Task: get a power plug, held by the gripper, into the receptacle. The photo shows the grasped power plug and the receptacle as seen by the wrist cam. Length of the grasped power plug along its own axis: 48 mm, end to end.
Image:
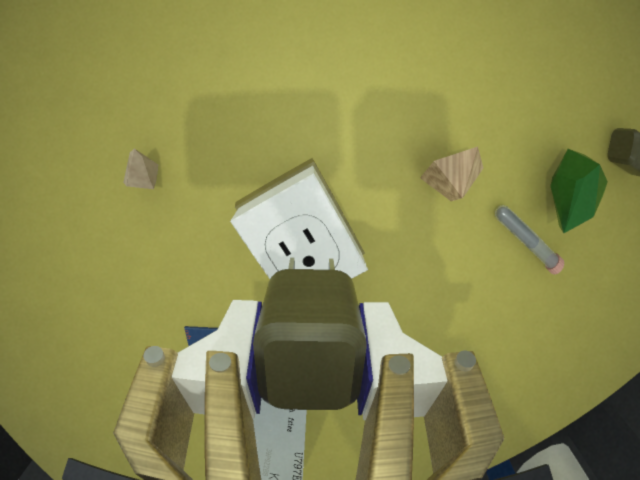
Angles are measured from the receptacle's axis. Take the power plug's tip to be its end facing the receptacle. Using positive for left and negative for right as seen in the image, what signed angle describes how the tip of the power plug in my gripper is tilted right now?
-1.6°
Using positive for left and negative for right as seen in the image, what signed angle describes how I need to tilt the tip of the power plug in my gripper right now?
1.6°
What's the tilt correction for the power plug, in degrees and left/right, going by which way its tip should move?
1.6° left
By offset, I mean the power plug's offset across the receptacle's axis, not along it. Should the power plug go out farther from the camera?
Yes
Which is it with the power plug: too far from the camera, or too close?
Too close to the camera, 8 mm.
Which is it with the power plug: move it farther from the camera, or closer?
Move it farther from the camera, 8 mm.
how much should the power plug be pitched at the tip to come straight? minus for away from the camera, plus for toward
+1.9°
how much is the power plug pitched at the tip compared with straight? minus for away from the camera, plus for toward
-1.9°
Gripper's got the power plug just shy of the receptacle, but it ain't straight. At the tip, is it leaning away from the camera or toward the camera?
Away
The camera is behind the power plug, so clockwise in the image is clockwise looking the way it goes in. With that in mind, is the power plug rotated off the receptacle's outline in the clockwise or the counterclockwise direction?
It's rotated off in the clockwise direction.
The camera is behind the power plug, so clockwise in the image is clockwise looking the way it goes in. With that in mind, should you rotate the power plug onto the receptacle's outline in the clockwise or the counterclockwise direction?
Rotate it in the counterclockwise direction.
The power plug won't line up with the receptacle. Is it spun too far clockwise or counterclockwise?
It's spun 30.4° too far clockwise.
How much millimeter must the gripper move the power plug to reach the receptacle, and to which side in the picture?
3 mm to the left
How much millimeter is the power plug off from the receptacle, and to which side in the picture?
3 mm to the right
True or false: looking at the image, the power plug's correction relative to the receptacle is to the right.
False
